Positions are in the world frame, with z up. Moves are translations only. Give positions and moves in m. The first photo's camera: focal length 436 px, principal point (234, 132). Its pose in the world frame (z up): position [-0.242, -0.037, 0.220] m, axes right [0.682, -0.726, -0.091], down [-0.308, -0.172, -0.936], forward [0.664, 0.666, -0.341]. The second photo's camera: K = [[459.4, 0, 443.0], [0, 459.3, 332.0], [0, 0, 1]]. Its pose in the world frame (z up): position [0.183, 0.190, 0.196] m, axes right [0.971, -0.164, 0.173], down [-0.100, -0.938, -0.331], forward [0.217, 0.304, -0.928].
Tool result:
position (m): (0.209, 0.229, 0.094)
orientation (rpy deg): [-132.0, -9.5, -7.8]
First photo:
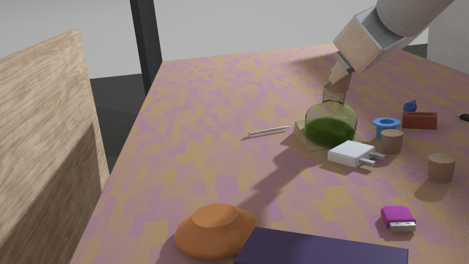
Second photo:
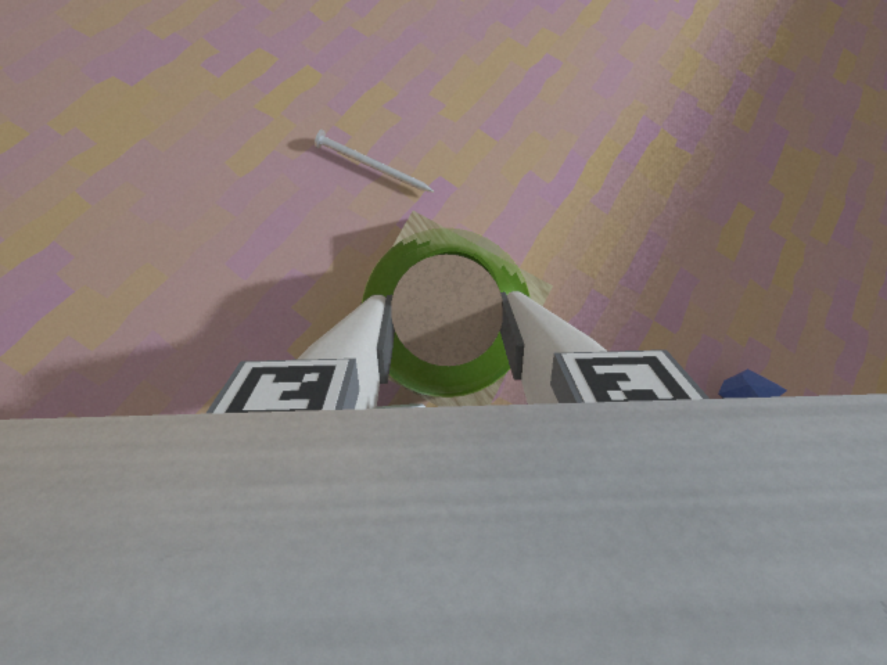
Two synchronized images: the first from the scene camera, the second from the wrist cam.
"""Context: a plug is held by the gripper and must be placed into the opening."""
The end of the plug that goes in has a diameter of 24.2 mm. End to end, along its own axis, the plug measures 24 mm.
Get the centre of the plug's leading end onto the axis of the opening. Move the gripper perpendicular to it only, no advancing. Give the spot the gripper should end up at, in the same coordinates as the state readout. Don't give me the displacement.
(0.213, 0.236, 0.097)

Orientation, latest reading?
[-132.0, -9.5, -7.8]
